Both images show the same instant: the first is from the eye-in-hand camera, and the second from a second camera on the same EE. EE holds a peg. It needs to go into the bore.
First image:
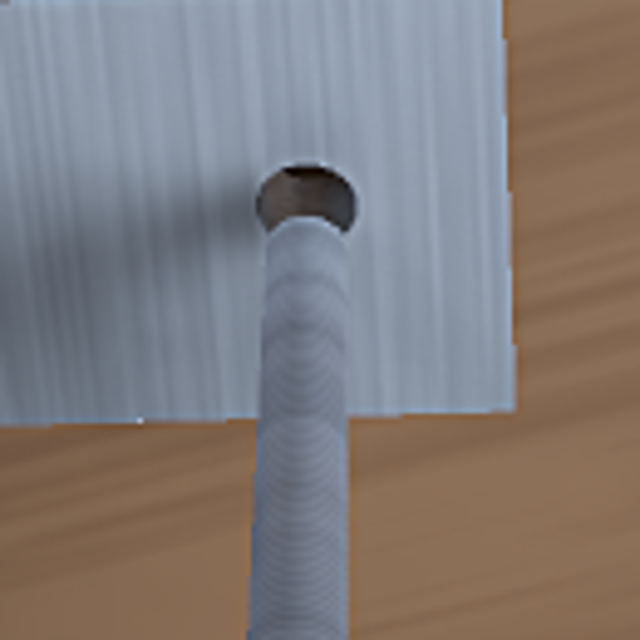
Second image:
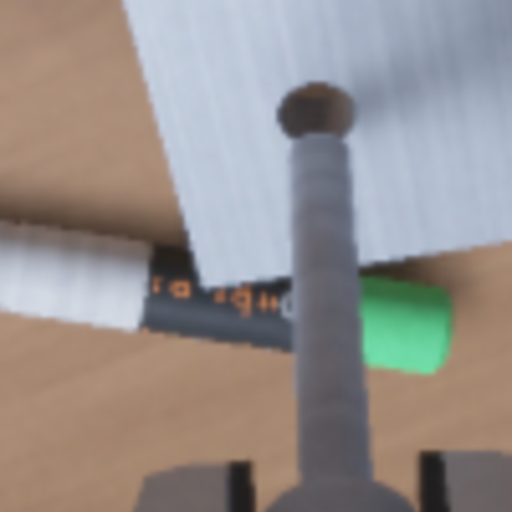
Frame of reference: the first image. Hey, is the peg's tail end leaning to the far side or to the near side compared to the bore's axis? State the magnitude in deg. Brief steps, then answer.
Leading end at [306, 249]
20 mm back along its center line: [300, 473]
If it were straight, that would be at [300, 473]
The difference has a component of 0.0 px to the near side
At about 12.95 px/mm, that's 0.0 / 12.95 = 0.0 mm
Its tail end leans asin(0.0 / 20) = 0° that way
Final answer: 0 deg

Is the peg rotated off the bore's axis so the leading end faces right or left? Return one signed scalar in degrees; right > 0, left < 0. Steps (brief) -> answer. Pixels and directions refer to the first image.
Leading end at [306, 249]
20 mm back along its center line: [300, 473]
If it were straight, that would be at [300, 473]
The difference has a component of 0.0 px left
At about 16.93 px/mm, that's 0.0 / 16.93 = 0.0 mm
Its tail end leans asin(0.0 / 20) = 0° that way
Final answer: 0

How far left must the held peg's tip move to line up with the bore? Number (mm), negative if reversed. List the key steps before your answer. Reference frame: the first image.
Leading end at [306, 249], bore at [307, 206]
Gap along the axis ≈ 5.3 mm
Pushed straight in, it lands at [307, 198]
Its miss has a component of 0.1 px right
Scale that way ≈ 14.51 px/mm
Offset = 0.1 / 14.51 = 0.0 mm
Final answer: 0.0

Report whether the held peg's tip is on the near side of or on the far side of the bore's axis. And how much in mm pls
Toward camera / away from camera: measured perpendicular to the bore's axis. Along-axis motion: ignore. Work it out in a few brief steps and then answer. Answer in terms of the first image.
The first image: leading end at [306, 249], bore at [307, 206]
The second image: leading end at [319, 157], bore at [316, 115]
Let g be the gap along the axis, d the offset away from the first image's camera, and s the offset to the right in the first image
s ≈ 0.0 mm
In the first image it looks 2.8 mm out along the axis: 0.62 g + 0.78 d = 2.8
In the second image it looks 3.7 mm out along the axis: 0.59 g - 0.81 d + 0.04 s = 3.7
Solving: g = 5.4 mm, d = -0.7 mm
Final answer: 0.7 mm to the near side
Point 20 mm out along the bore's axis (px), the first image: [302, 416]
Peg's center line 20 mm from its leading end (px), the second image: [327, 308]
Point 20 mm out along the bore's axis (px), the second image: [324, 259]
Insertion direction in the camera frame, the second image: [-0.03, -0.62, 0.79]
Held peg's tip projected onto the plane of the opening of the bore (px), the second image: [317, 121]
